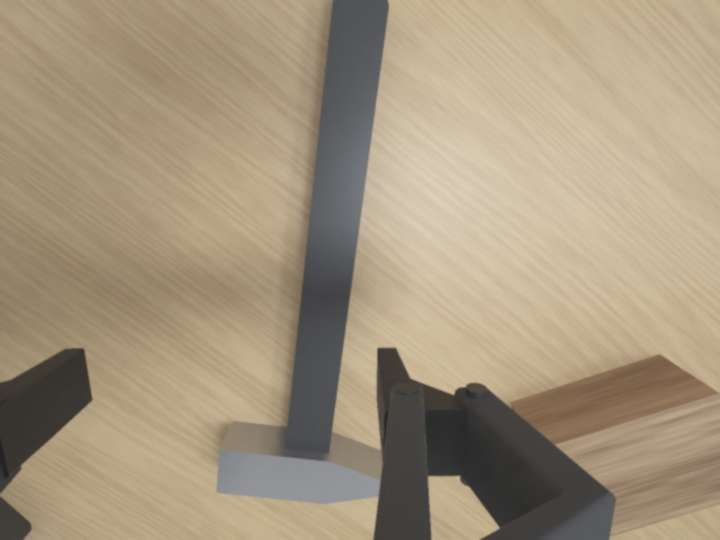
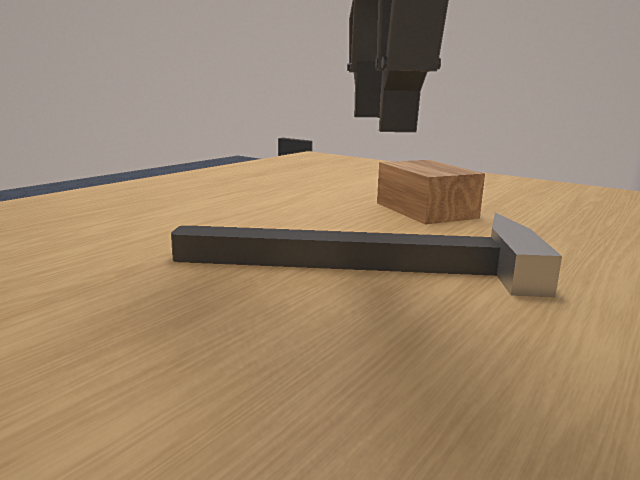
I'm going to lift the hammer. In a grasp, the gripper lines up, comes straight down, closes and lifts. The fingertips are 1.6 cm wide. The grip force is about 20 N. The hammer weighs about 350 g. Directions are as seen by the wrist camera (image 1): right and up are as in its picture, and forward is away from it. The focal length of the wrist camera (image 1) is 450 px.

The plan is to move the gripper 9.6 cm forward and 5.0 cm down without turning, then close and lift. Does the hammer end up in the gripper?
Yes.

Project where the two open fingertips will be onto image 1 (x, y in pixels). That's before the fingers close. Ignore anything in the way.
[205, 431] and [369, 430]

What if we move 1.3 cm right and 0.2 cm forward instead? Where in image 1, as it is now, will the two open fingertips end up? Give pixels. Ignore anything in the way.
[138, 373] and [420, 372]

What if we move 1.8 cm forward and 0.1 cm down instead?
[122, 364] and [374, 363]

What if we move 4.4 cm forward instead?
[158, 348] and [372, 347]
